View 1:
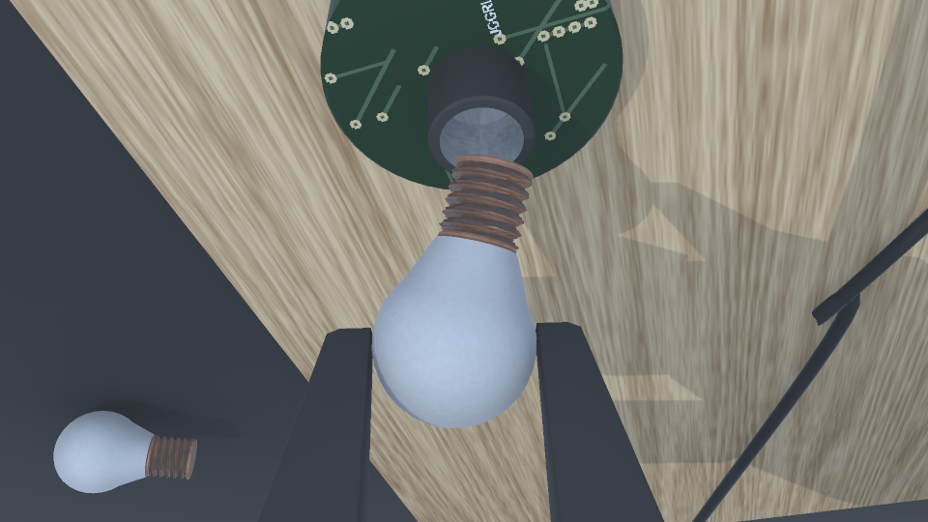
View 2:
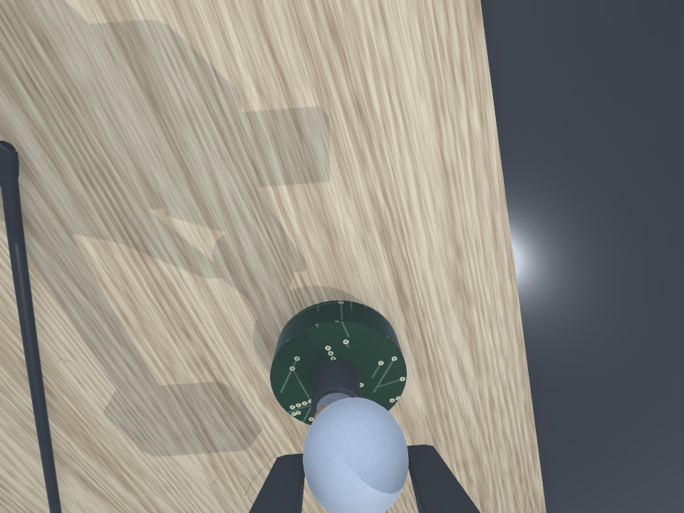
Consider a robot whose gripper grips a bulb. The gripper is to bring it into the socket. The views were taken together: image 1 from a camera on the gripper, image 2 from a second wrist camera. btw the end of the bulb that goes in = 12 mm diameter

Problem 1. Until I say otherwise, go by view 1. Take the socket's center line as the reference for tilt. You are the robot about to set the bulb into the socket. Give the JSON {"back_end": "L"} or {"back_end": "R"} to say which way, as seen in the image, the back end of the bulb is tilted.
{"back_end": "L"}
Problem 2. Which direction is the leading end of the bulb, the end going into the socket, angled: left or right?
right
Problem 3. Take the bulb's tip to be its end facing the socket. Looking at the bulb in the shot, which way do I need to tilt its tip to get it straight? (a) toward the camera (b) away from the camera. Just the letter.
b
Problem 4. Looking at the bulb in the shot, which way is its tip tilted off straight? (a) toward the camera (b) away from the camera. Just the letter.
a
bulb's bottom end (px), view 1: (494, 166)
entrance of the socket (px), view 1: (481, 141)
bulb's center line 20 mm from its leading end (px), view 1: (464, 301)
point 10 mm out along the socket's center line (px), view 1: (484, 187)
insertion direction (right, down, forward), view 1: [-0.03, -0.75, 0.67]
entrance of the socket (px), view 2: (336, 408)
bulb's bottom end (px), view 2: (331, 423)
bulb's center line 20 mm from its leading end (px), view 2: (348, 445)
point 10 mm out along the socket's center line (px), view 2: (337, 436)
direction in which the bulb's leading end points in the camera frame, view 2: [-0.23, 0.23, 0.94]
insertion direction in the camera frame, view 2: [-0.04, -0.37, 0.93]
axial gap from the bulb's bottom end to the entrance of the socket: 5.5 mm
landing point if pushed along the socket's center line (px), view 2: (331, 408)
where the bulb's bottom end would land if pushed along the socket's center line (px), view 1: (492, 141)
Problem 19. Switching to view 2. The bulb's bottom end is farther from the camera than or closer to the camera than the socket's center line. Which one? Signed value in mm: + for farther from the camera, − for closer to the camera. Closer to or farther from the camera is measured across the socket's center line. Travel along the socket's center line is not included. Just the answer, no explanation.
0.1
